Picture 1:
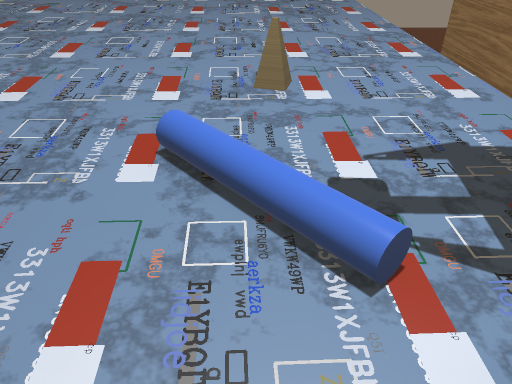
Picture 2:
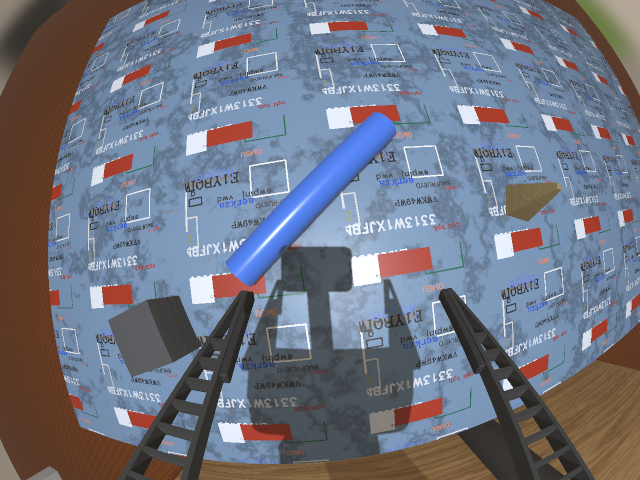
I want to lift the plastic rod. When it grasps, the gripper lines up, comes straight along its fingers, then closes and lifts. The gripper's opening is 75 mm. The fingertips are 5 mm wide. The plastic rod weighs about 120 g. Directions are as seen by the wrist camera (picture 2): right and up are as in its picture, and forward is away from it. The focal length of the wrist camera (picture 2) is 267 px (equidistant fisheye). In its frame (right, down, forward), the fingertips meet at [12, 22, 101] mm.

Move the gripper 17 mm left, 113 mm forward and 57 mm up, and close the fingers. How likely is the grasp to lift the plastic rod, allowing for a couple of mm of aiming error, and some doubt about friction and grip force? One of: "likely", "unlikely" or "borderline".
unlikely

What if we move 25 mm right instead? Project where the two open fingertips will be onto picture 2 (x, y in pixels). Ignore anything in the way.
[317, 297] and [487, 289]

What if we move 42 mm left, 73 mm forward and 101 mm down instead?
[233, 397] and [329, 403]

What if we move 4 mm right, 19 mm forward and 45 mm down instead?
[275, 374] and [422, 370]
